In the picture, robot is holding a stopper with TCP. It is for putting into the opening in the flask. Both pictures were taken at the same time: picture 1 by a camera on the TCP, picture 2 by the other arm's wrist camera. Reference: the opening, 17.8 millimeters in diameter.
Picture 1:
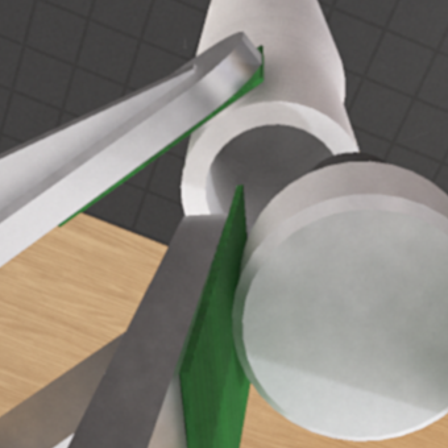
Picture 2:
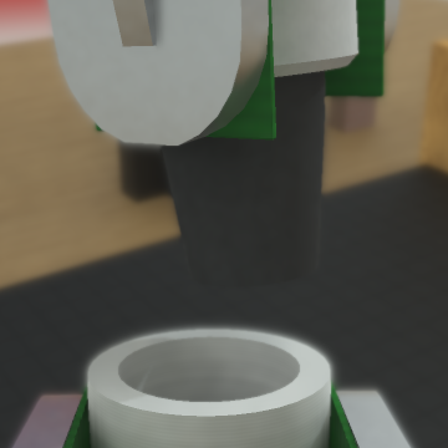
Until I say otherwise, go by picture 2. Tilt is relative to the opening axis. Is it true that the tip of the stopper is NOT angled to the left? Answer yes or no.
yes

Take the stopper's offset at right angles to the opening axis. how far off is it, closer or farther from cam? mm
farther, 8.1 mm

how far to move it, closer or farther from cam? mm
closer, 8.1 mm

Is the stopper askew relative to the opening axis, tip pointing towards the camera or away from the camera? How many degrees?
1° away

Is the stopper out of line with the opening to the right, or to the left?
right

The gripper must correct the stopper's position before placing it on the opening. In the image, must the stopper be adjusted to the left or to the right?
To the left
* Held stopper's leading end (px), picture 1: (352, 205)
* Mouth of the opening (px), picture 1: (275, 189)
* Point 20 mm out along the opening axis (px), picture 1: (279, 259)
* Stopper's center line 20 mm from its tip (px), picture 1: (360, 273)
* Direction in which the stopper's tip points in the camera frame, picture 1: [-0.04, -0.21, 0.98]
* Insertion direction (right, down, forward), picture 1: [-0.11, -0.27, 0.96]
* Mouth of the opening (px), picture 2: (209, 366)
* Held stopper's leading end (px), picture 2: (253, 268)
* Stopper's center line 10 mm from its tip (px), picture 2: (245, 173)
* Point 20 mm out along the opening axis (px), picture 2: (206, 161)
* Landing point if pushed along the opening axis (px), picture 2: (253, 339)
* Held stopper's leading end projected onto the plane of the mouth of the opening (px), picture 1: (346, 182)
